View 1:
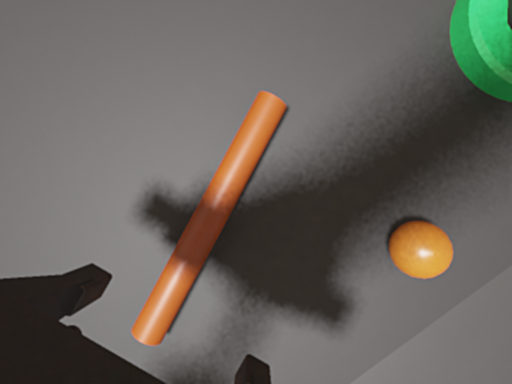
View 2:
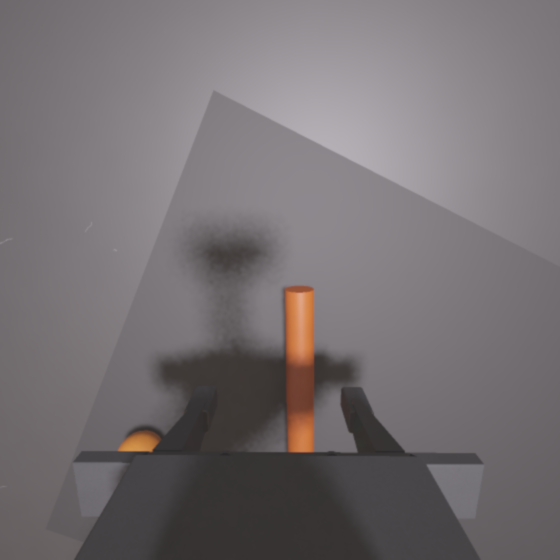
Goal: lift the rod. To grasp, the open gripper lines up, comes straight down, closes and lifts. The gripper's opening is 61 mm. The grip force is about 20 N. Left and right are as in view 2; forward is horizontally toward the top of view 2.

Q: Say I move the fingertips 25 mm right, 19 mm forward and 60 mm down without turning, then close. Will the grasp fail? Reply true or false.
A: false

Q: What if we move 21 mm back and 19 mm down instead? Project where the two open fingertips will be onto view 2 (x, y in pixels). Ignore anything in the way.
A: (225, 408) and (332, 409)

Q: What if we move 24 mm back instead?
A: (219, 438) and (338, 438)
